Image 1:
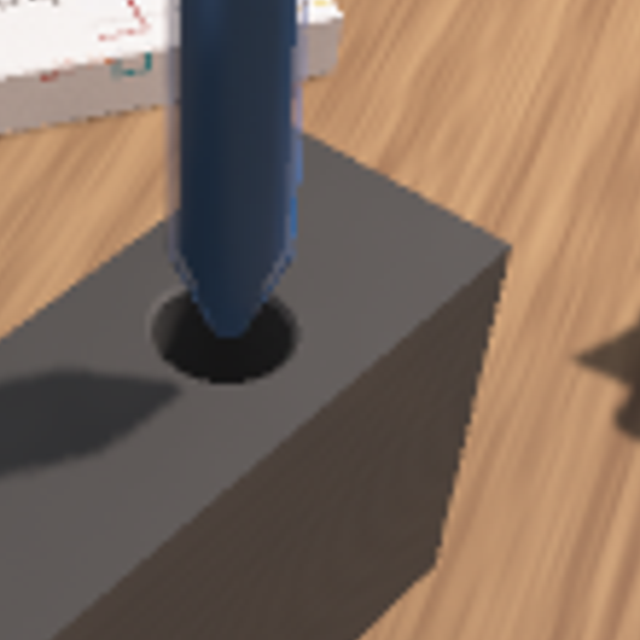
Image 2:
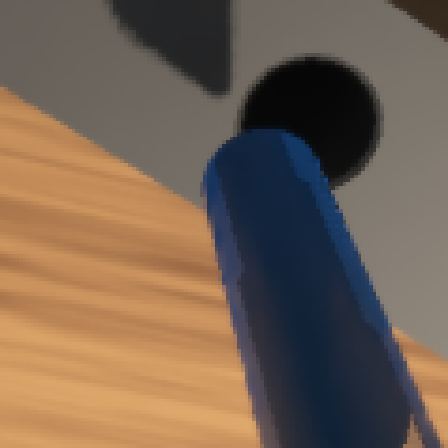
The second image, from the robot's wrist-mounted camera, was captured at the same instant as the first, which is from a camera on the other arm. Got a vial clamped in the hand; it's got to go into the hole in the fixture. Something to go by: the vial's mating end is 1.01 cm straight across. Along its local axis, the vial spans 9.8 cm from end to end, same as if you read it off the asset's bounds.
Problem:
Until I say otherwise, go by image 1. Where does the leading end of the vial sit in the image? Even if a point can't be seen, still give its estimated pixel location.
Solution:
x=228, y=328
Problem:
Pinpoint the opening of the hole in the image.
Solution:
x=222, y=329
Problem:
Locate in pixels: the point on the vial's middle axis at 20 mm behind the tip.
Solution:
x=233, y=139
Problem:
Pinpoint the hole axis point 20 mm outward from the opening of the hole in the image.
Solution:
x=242, y=150
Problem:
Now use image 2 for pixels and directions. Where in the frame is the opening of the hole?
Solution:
x=309, y=124
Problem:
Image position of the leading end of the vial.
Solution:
x=252, y=154
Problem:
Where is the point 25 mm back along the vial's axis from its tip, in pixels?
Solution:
x=285, y=255
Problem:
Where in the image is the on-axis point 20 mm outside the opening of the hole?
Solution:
x=342, y=210
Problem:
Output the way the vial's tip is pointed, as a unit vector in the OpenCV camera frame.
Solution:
[-0.13, -0.24, 0.96]
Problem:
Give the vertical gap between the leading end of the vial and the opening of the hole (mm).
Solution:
5.8
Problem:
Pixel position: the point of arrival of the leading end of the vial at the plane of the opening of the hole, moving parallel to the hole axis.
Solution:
x=245, y=131
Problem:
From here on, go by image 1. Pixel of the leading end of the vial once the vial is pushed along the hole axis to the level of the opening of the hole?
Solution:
x=222, y=376
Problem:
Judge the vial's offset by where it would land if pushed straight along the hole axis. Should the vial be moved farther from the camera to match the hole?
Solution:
Yes
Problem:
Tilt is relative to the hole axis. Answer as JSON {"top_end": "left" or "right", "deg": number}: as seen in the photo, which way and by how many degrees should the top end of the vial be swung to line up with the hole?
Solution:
{"top_end": "right", "deg": 4}
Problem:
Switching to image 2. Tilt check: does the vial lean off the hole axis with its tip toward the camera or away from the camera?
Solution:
away
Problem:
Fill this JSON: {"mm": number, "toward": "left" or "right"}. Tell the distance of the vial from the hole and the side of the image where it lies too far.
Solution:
{"mm": 5.6, "toward": "left"}
